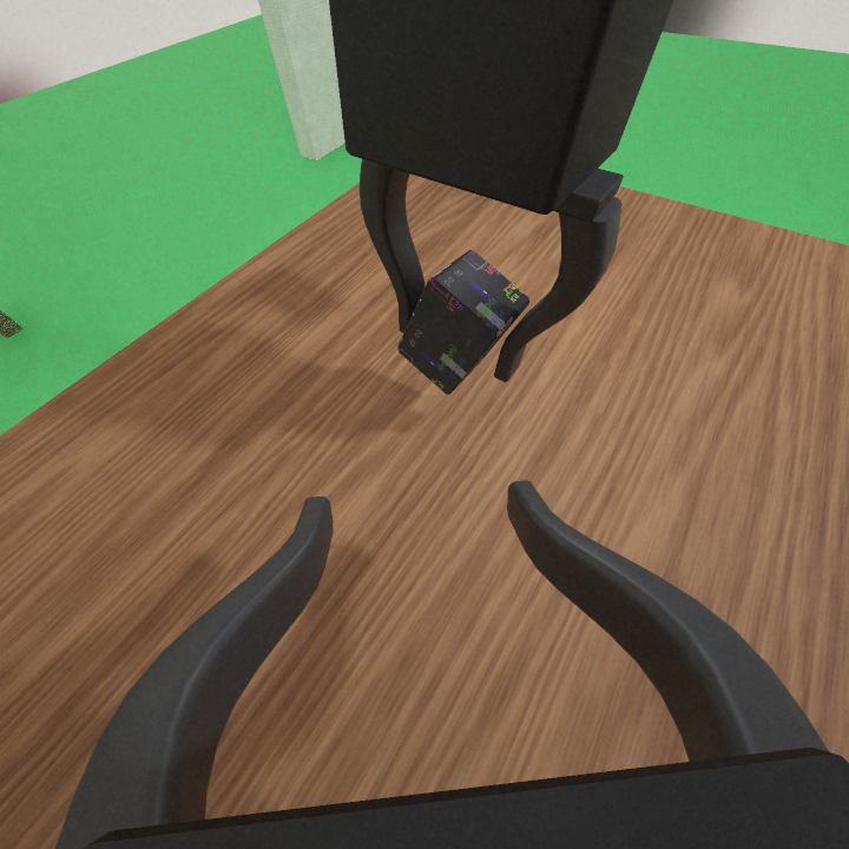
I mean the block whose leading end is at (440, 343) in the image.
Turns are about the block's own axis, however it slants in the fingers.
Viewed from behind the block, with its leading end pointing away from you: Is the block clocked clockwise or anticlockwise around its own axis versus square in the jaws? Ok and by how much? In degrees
Anticlockwise, 20 degrees

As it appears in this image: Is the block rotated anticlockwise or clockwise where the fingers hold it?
Clockwise

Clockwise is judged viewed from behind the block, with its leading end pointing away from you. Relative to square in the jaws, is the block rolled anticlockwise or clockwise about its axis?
Anticlockwise

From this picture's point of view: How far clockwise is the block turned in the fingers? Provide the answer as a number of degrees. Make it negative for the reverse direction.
+20
